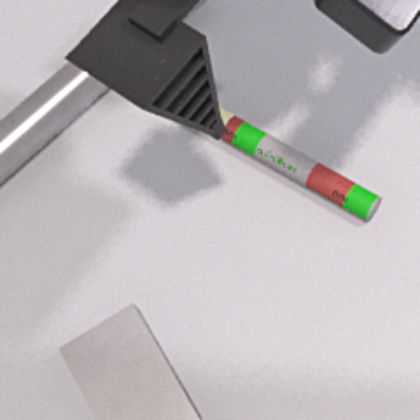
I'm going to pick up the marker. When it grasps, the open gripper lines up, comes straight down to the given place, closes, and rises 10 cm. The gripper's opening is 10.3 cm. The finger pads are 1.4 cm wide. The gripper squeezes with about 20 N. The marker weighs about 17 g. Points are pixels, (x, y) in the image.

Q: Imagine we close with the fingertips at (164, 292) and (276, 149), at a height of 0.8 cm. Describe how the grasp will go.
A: A finger hits the marker on the way in.
